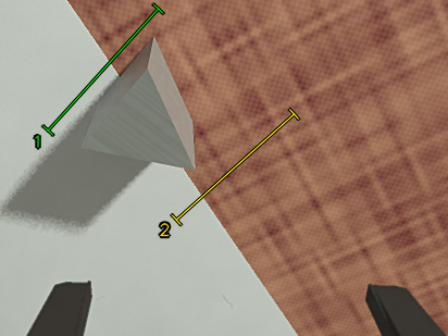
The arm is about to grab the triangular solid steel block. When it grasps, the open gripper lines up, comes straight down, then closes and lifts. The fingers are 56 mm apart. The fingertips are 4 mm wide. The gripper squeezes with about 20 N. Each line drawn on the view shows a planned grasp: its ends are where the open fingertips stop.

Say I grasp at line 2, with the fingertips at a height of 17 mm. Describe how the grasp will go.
The fingers miss it, and close on air.
